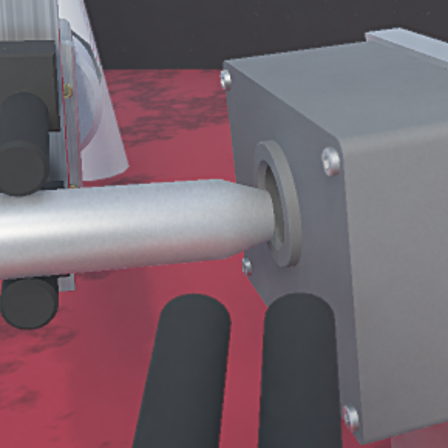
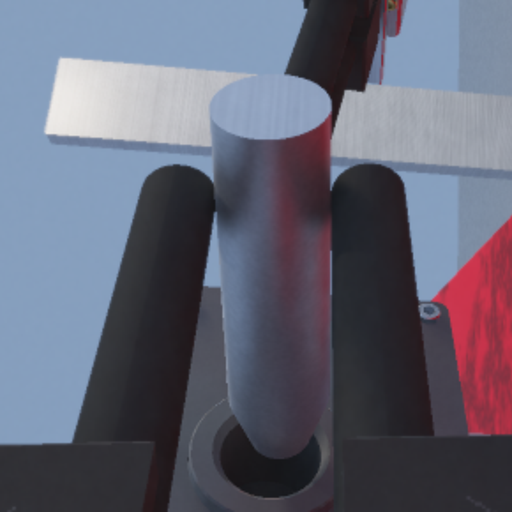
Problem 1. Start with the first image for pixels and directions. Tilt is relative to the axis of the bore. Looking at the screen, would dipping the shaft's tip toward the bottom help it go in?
No
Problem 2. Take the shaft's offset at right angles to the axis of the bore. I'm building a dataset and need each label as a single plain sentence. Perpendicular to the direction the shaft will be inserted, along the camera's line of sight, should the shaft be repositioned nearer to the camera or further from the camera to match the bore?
It should be repositioned further from the camera.
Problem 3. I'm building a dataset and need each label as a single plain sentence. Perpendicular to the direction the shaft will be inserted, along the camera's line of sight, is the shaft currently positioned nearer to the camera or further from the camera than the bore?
It is positioned nearer to the camera.
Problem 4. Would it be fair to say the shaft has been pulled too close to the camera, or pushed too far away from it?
pulled
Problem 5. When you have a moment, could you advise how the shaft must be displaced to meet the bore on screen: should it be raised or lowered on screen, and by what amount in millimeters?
Raised, 2.5 mm
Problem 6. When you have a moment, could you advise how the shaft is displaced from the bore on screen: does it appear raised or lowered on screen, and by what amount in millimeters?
Lowered, 2.5 mm
